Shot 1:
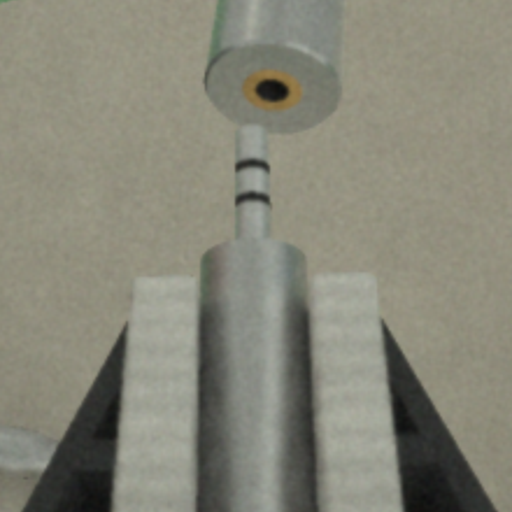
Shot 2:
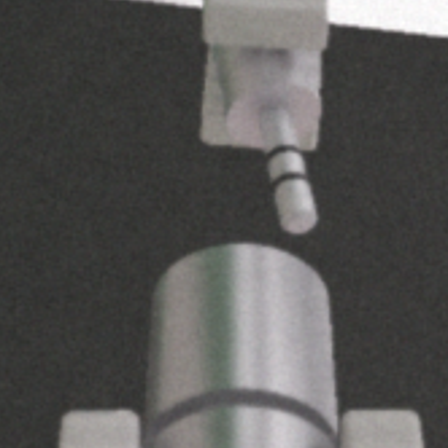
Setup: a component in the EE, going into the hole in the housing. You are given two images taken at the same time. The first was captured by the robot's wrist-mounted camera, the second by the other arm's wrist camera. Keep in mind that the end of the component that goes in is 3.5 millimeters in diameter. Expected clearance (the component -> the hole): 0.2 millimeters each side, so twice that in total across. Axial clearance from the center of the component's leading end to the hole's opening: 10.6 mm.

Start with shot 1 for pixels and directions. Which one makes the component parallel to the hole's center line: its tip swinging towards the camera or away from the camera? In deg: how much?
away, 8.7°

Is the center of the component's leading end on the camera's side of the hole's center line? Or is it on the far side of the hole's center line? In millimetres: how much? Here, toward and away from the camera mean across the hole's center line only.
camera's side, 5.7 mm

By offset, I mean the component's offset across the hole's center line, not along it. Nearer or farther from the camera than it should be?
nearer

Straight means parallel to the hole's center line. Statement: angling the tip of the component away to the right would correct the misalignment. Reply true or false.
true

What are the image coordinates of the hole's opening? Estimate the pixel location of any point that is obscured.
[272, 90]

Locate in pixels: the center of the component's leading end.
[251, 130]

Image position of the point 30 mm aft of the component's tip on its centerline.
[256, 446]

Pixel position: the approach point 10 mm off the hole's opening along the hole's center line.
[264, 162]

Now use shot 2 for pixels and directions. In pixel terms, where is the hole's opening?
[240, 302]

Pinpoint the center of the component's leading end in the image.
[300, 225]

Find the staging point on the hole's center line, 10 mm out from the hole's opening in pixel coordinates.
[239, 219]

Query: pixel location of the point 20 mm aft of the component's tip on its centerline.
[264, 74]

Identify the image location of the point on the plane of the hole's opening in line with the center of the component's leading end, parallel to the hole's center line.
[304, 313]

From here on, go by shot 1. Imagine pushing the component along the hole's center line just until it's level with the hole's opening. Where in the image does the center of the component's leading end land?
[261, 53]

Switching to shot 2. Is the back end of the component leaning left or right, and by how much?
Left, 8.8°

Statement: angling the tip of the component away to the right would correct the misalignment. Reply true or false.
false
